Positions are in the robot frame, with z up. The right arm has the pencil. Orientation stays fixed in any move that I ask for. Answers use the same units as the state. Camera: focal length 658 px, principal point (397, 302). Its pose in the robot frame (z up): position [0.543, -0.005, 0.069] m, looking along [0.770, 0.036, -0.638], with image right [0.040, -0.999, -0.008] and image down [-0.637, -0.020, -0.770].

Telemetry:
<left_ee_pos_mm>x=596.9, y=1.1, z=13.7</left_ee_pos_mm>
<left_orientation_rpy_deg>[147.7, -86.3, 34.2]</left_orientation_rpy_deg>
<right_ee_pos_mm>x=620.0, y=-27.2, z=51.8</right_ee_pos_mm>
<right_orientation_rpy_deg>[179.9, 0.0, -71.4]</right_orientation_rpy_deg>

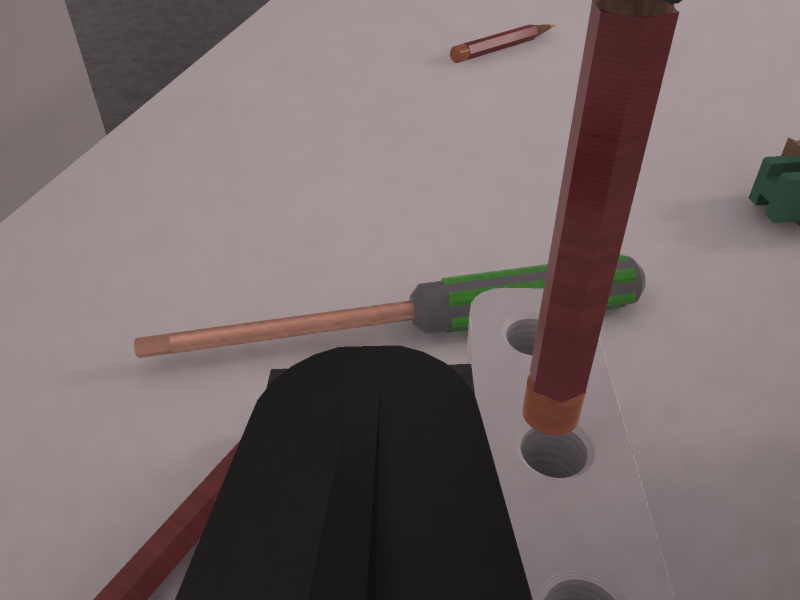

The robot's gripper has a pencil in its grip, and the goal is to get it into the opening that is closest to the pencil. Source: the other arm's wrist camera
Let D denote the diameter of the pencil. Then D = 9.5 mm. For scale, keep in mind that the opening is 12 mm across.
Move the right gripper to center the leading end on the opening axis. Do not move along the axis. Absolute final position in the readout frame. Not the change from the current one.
x=621.1, y=-29.5, z=51.8

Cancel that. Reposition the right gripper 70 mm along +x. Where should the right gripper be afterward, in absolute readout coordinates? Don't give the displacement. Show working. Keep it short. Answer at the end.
Now at x=620.0, y=-27.2, z=51.8
Move by x=70.0, y=0.0, z=0.0
x: 620.0 + 70.0 = 690.0
y: -27.2 + 0.0 = -27.2
z: 51.8 + 0.0 = 51.8
=> x=690.0, y=-27.2, z=51.8
